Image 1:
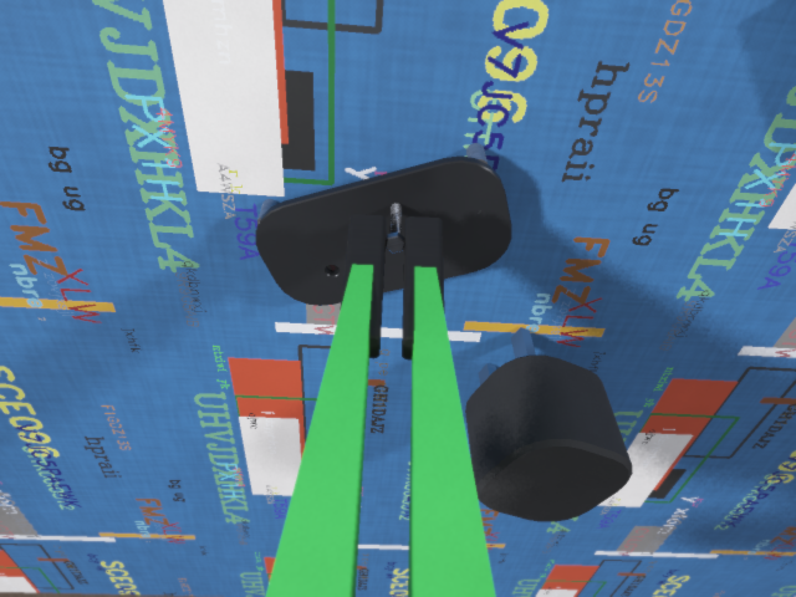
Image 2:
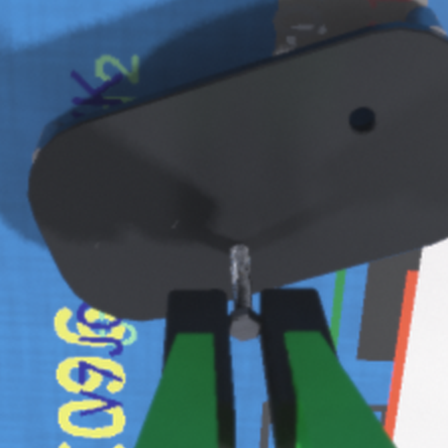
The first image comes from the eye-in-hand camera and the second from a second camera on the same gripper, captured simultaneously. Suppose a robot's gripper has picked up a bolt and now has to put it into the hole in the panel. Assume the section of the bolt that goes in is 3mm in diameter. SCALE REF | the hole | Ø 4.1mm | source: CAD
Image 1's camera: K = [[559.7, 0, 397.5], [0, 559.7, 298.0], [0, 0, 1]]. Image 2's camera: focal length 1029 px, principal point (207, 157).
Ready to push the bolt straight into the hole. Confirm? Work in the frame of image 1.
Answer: No. Swing the bolt's rear end 4.1° farther from the camera, pivoting on its tip. Move the bolt 17.3 mm left and 24.4 mm farther from the camera. Then slide it straight in.
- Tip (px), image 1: (396, 207)
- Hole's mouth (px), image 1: (332, 270)
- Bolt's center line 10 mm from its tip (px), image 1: (395, 225)
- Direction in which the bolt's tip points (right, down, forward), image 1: [0.02, -0.61, 0.79]
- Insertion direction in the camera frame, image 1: [-0.01, -0.67, 0.74]
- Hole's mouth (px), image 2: (362, 120)
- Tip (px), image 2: (239, 251)
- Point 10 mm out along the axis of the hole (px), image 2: (370, 149)
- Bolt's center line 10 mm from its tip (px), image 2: (241, 289)
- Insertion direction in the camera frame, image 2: [0.01, -0.45, 0.89]
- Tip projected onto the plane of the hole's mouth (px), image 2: (239, 250)
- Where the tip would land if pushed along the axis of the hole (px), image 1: (396, 207)
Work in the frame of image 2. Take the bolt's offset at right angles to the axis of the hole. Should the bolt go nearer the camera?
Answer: Yes
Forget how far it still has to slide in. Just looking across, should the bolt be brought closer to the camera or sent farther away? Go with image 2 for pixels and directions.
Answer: closer
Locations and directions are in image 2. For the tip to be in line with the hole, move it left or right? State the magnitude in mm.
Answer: 21.9 mm right
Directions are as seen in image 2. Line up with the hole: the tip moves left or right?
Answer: Right
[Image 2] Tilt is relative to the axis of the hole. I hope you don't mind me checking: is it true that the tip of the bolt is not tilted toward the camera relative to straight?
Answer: No
